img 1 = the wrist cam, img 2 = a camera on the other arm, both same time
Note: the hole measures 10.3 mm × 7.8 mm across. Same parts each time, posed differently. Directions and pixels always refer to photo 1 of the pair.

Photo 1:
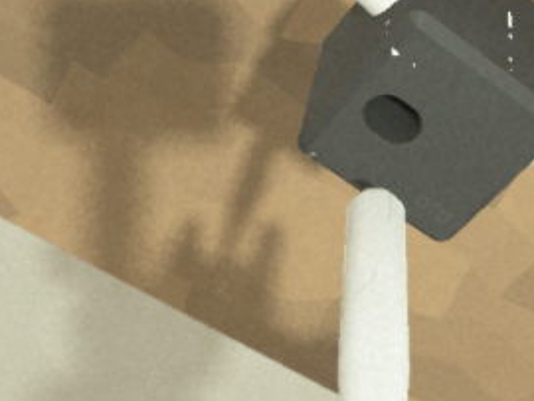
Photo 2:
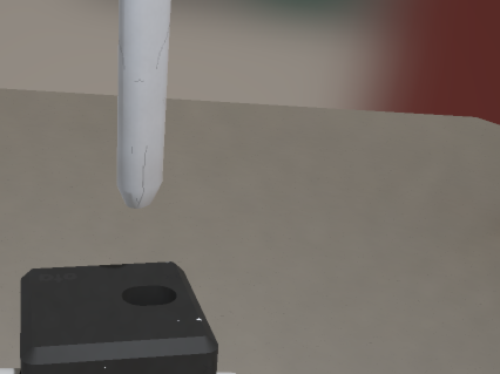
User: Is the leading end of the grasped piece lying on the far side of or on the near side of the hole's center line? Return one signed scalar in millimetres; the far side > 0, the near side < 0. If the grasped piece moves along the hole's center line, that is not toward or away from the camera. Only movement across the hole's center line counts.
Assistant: 4.3

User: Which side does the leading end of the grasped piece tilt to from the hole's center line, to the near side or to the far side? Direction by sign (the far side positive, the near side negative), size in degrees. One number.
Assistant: 6

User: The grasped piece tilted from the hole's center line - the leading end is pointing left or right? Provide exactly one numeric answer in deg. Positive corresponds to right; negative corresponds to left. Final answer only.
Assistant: -4

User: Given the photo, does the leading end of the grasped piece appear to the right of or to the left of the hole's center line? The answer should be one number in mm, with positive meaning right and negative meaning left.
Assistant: -0.8

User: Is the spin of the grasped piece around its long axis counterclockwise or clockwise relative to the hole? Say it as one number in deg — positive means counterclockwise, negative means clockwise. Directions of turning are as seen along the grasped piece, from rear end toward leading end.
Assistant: 37

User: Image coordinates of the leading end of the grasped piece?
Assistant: (375, 199)

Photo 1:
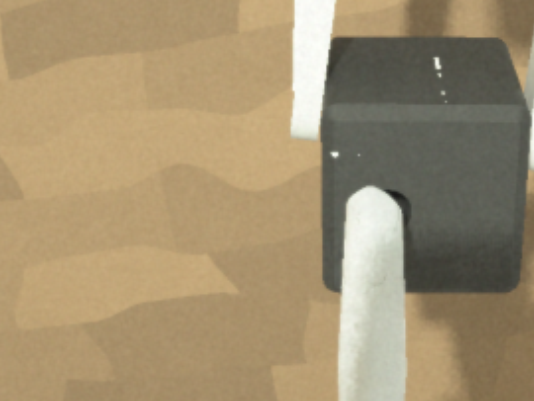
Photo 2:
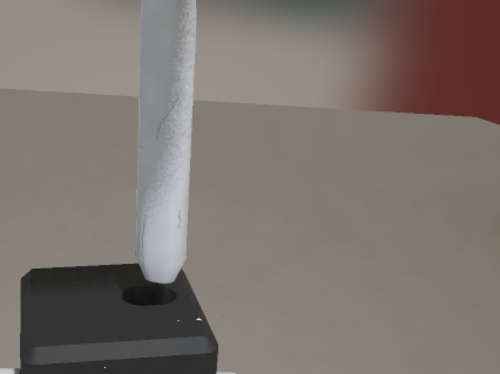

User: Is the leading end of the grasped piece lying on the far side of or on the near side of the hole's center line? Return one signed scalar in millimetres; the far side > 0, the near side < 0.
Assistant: -5.0

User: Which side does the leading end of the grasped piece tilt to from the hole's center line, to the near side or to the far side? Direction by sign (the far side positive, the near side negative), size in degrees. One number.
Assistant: -4

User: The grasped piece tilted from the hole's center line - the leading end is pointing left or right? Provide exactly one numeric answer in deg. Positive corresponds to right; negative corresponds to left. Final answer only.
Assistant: 1

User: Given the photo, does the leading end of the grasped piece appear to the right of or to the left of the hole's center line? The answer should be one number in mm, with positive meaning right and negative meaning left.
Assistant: -0.8

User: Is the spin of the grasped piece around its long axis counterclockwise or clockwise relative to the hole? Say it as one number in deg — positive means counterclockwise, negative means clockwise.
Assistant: -31

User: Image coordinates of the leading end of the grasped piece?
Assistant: (374, 199)

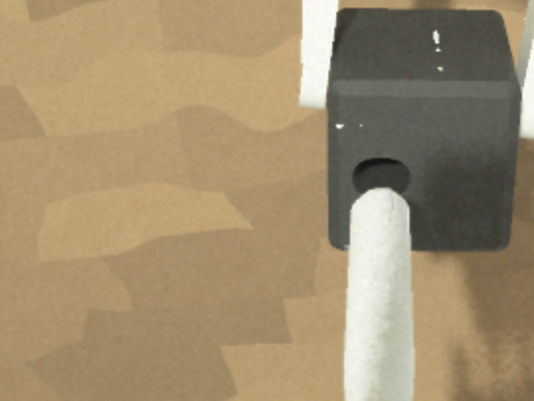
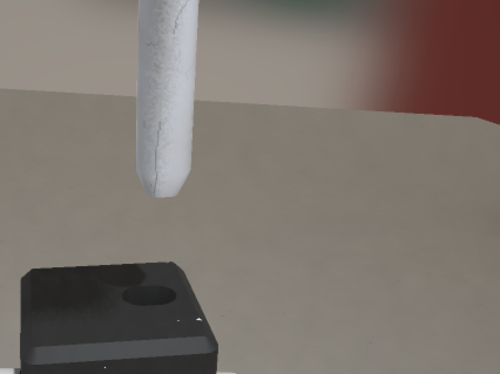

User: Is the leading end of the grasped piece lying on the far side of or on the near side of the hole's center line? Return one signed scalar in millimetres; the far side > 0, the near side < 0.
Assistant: -8.6

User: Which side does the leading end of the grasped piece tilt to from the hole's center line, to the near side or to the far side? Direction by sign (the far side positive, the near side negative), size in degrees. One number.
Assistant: 0

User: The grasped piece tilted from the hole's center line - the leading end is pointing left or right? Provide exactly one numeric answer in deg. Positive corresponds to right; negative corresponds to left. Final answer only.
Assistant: 0

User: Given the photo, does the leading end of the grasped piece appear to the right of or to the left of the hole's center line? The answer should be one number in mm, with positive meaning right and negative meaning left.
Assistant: -0.2

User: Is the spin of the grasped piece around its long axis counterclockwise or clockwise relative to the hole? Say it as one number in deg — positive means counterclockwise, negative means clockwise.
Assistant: 8

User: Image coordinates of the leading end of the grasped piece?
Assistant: (380, 199)

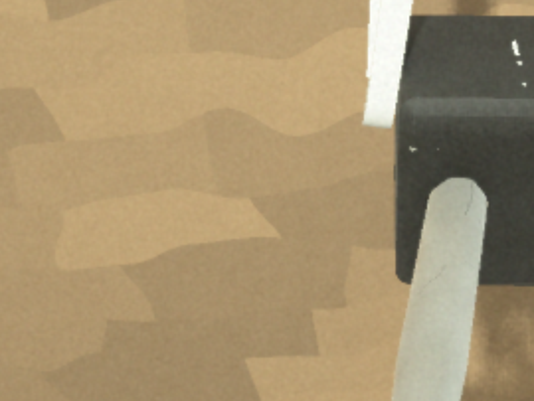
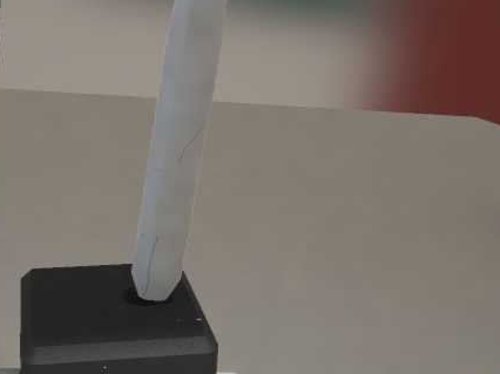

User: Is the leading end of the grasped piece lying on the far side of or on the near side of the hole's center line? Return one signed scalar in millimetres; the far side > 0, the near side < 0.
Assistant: -4.3

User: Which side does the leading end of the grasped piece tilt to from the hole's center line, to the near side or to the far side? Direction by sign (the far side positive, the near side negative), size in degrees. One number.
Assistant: -1

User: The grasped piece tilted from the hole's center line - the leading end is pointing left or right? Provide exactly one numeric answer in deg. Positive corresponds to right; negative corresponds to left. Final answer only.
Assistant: 8

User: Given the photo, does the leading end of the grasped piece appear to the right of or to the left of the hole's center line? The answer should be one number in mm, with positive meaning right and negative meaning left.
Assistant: 0.7

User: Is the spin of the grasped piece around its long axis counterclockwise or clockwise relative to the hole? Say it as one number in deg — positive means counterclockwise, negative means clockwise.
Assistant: 2

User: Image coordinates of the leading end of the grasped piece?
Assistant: (460, 188)
